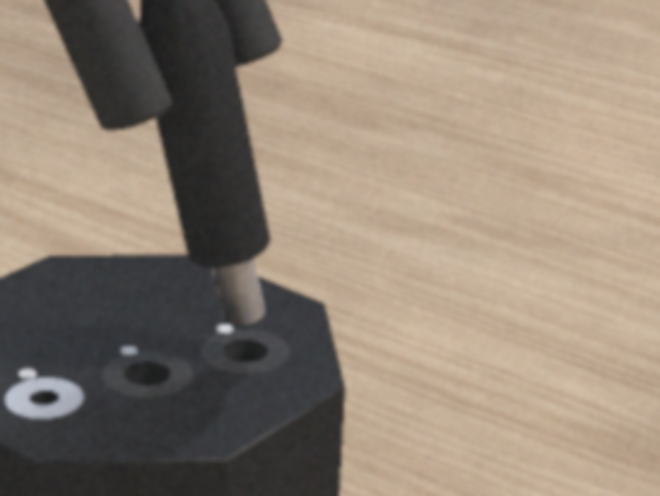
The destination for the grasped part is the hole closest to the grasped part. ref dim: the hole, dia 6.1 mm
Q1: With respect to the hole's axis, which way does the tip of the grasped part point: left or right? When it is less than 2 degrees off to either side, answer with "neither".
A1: Right
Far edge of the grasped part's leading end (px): (244, 310)
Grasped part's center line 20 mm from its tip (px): (214, 182)
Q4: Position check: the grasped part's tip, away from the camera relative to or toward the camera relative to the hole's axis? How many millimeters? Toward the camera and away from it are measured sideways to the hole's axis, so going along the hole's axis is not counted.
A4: 0.8 mm toward
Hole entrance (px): (245, 351)
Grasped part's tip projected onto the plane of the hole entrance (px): (244, 354)
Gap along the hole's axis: 5.2 mm
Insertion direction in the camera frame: [-0.03, 0.88, 0.47]
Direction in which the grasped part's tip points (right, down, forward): [0.17, 0.84, 0.52]
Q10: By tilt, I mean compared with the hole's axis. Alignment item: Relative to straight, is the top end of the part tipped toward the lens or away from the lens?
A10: The top end is tipped 4° toward the lens.
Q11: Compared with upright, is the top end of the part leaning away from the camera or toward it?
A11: toward
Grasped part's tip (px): (244, 318)
